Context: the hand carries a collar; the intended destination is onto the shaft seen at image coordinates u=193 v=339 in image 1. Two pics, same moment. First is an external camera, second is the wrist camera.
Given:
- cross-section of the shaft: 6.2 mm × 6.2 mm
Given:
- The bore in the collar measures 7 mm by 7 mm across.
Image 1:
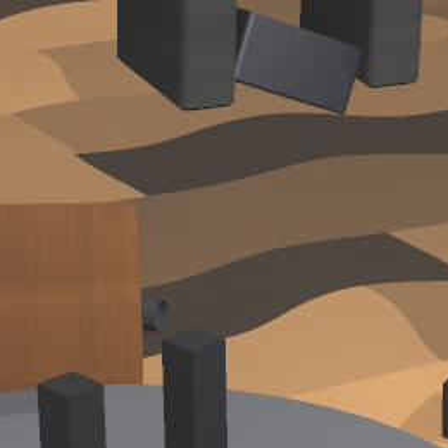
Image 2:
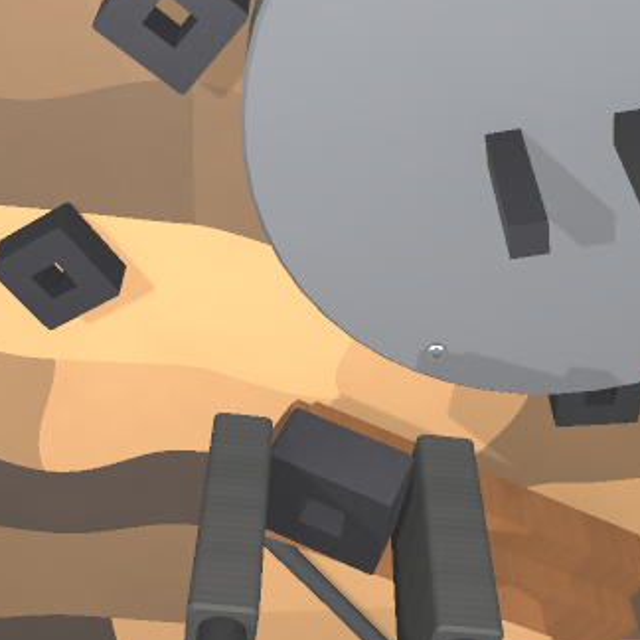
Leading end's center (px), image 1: (258, 88)
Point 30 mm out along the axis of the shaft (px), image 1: (188, 130)
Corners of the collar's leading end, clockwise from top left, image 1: (171, 61), (231, 79), (346, 116), (283, 97)
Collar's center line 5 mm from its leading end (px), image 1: (268, 55)
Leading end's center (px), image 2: (347, 468)
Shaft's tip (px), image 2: (529, 240)
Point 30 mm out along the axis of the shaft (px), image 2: (563, 367)
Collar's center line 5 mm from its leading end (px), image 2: (334, 492)
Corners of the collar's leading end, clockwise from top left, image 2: (294, 404), (417, 456), (395, 527), (284, 479)
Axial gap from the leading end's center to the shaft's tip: 24.1 mm
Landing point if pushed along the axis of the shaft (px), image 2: (344, 365)
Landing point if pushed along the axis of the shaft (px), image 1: (260, 243)
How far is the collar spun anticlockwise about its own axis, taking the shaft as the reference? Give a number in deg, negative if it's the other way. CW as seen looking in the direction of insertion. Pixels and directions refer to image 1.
-18
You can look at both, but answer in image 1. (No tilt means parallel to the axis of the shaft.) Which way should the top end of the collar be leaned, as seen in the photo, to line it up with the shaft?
Left
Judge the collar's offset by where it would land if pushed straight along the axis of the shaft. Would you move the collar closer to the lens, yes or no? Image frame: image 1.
Yes
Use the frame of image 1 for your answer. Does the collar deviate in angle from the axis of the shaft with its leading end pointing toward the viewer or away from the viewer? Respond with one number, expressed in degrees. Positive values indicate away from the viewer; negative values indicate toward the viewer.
-18
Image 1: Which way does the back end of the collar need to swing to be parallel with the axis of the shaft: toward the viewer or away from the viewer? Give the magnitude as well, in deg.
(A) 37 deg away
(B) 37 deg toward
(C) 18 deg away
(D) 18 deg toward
D
